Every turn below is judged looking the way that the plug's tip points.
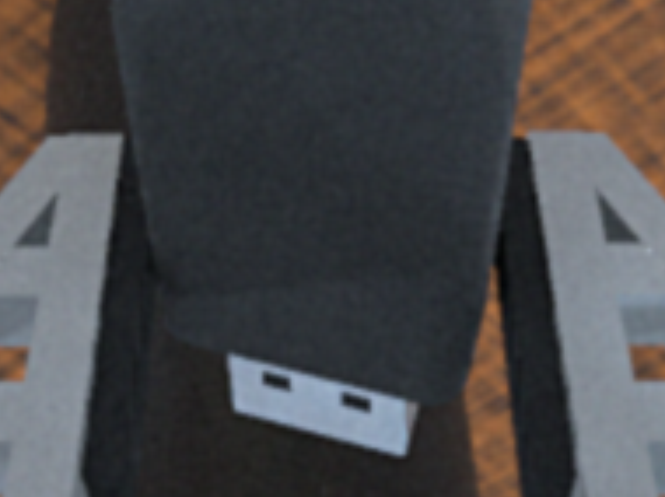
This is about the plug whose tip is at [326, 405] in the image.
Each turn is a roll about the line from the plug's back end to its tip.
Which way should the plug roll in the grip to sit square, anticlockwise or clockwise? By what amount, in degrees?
anticlockwise, 16 degrees
